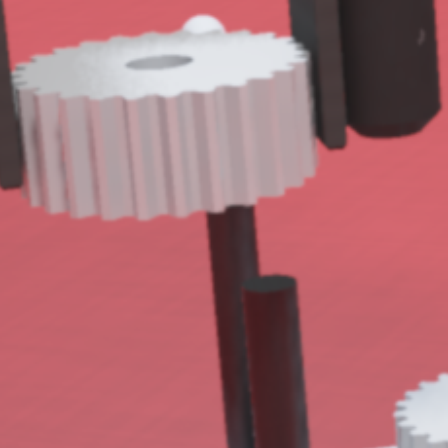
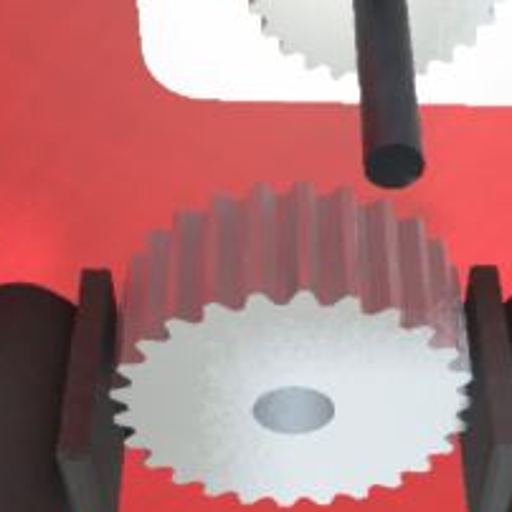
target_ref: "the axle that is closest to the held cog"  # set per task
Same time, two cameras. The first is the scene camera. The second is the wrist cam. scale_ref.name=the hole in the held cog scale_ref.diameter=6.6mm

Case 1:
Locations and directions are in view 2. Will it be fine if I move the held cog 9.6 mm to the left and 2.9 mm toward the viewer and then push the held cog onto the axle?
Not yet. That move goes the wrong way. Shift the held cog 9.6 mm to the right and 2.9 mm toward the viewer. Then guide it straight on.
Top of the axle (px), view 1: [269, 282]
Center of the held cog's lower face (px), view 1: [170, 176]
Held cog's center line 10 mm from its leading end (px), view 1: [160, 77]
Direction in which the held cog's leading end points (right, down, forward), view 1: [0.06, 0.97, 0.25]
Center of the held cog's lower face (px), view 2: [292, 303]
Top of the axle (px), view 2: [394, 167]
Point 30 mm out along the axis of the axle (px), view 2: [418, 438]
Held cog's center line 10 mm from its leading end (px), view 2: [293, 396]
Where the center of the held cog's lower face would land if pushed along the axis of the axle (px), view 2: [291, 195]
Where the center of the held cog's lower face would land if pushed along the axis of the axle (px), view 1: [182, 305]
